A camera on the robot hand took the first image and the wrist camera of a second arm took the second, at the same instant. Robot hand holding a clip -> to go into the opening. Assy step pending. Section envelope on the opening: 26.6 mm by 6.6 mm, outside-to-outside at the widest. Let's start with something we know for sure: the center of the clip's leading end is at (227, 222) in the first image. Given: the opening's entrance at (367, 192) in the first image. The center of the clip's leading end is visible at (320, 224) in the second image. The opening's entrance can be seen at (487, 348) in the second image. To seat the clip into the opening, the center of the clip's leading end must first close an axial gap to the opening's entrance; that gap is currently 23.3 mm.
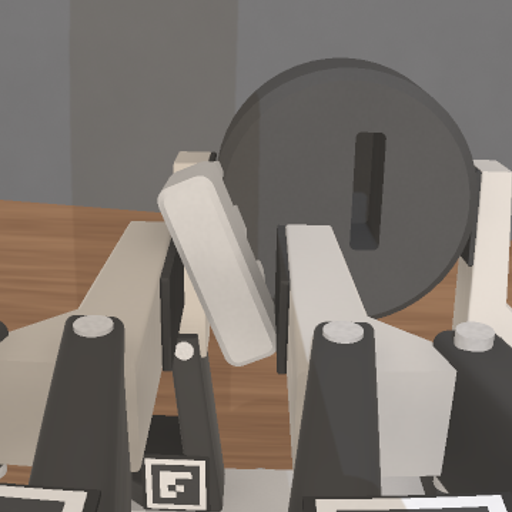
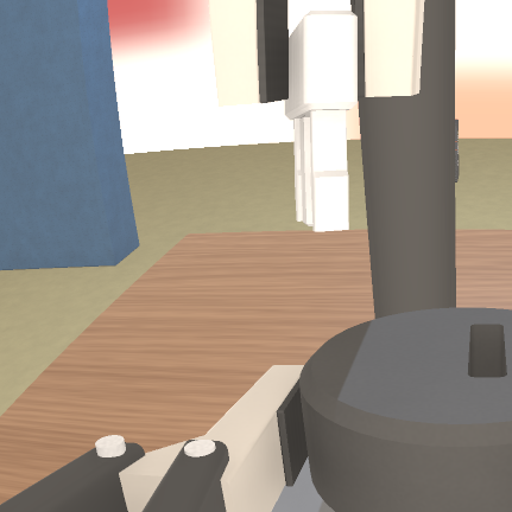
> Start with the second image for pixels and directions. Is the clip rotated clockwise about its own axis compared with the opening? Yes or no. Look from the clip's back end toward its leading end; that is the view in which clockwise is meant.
No

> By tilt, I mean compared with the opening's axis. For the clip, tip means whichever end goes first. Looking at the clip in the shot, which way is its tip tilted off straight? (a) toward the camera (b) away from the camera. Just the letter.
a

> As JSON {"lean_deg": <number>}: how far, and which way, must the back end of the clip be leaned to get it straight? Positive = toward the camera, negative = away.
{"lean_deg": 5}

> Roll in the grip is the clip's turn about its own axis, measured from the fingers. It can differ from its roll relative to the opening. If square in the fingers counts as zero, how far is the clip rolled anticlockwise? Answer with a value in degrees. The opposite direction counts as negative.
23

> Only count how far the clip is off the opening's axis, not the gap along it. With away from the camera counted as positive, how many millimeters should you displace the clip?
-3.7 mm

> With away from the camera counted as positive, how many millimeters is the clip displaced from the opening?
3.7 mm
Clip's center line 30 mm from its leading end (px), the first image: (220, 266)
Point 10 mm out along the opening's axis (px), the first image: (373, 205)
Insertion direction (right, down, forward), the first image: [-0.02, -0.31, 0.95]
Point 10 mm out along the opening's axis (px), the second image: (487, 295)
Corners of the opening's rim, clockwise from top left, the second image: (470, 324), (503, 324), (507, 377), (467, 377)
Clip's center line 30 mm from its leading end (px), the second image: (317, 56)
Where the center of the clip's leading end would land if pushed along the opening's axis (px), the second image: (329, 347)
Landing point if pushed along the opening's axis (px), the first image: (231, 188)

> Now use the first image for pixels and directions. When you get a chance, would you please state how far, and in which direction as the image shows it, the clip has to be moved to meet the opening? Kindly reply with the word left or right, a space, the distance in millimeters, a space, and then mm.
right 28.8 mm

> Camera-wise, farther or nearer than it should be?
Nearer

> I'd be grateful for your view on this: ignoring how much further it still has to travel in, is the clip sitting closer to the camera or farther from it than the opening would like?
closer
